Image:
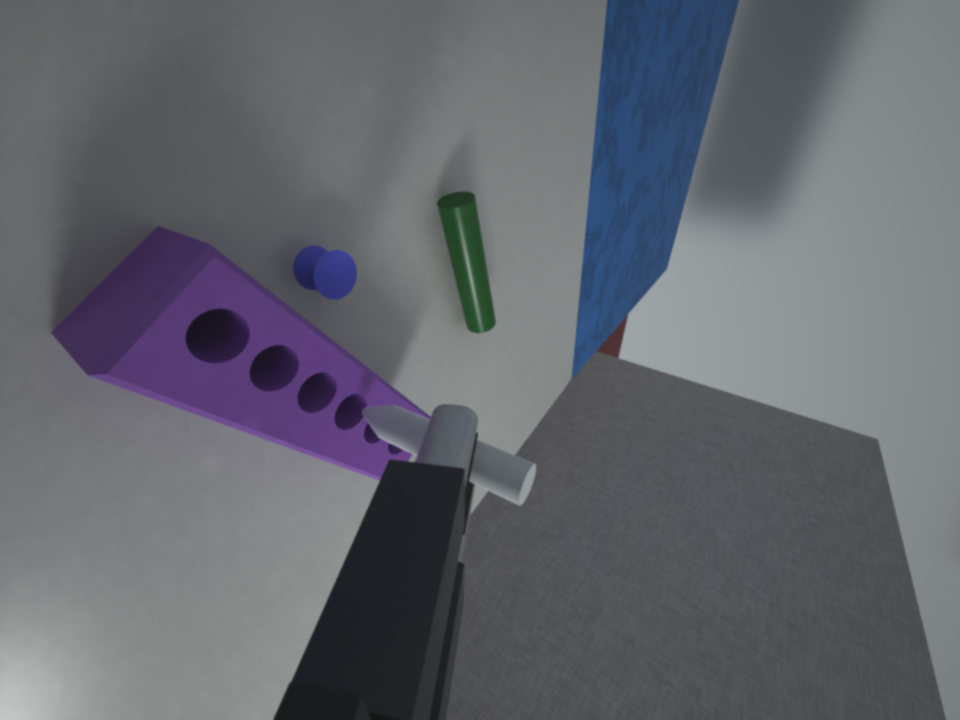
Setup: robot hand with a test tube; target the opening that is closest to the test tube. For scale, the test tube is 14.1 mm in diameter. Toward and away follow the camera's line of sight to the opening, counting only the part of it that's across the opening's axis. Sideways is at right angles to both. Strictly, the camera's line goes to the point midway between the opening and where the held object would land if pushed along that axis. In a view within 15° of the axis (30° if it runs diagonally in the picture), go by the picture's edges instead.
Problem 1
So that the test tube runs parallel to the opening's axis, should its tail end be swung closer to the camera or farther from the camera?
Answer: closer
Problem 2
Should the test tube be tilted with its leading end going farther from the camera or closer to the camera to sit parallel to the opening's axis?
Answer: farther
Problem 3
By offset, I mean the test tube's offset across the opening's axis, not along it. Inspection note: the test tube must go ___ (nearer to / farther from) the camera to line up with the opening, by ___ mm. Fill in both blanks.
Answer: Nearer to, 2.0 mm
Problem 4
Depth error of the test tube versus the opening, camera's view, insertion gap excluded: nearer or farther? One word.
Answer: farther
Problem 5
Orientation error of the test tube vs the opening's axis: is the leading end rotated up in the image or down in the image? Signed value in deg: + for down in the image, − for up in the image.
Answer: 4.6
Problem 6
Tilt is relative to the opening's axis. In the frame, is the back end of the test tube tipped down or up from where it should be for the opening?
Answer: up
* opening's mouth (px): (351, 411)
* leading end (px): (365, 411)
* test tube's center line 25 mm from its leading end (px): (413, 433)
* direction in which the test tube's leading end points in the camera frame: [-0.87, -0.27, 0.42]
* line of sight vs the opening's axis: 46.9 deg
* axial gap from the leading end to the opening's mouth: 4.3 mm
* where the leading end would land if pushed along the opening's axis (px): (358, 407)
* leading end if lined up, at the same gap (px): (358, 415)
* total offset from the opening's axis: 3.6 mm
